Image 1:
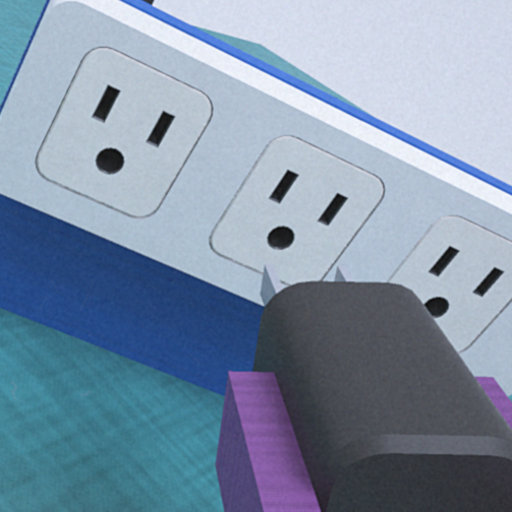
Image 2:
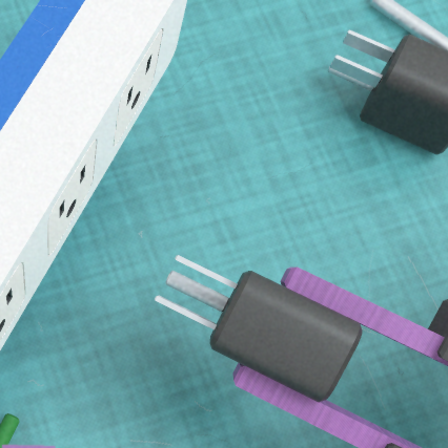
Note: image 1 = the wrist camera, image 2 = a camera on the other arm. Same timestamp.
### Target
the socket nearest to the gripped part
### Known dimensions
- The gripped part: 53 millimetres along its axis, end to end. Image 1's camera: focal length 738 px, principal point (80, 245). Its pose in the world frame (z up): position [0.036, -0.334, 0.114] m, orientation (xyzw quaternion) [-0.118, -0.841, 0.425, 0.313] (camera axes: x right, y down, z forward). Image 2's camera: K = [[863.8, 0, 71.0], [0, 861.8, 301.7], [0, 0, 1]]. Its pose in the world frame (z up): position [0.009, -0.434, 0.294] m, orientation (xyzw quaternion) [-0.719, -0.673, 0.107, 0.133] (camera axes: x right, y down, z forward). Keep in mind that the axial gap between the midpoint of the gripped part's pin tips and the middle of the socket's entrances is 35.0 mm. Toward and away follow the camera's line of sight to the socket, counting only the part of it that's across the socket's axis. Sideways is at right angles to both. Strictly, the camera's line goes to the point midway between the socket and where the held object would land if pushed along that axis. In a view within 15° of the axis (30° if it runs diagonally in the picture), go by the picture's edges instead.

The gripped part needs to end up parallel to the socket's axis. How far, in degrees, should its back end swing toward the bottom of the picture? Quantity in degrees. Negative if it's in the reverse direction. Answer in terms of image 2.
0
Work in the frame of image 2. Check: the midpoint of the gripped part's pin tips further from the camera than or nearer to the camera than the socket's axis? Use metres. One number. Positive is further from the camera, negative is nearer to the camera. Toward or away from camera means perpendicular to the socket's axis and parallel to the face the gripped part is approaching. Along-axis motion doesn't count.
0.0002
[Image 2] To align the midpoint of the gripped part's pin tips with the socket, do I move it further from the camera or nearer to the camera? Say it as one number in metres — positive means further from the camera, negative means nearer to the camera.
-0.0002
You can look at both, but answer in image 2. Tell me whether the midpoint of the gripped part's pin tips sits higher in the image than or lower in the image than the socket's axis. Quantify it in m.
Lower, 0.0078 m
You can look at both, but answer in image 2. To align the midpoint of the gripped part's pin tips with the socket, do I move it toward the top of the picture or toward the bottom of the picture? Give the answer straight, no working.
Up
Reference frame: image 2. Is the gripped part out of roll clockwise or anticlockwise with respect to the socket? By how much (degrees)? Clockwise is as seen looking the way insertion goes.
Anticlockwise, 24 degrees
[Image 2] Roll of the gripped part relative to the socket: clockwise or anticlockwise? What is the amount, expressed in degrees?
Anticlockwise, 24 degrees
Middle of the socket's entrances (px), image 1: (295, 217)
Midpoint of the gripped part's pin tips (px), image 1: (297, 303)
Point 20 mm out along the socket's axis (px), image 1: (319, 262)
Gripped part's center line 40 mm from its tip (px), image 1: (370, 469)
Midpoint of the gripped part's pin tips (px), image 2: (167, 277)
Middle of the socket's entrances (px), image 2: (71, 199)
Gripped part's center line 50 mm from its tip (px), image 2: (327, 355)
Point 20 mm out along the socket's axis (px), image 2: (132, 229)
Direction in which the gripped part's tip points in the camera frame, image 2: [-0.88, -0.45, 0.13]
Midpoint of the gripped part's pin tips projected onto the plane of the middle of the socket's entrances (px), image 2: (60, 223)
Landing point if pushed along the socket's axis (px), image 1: (259, 216)
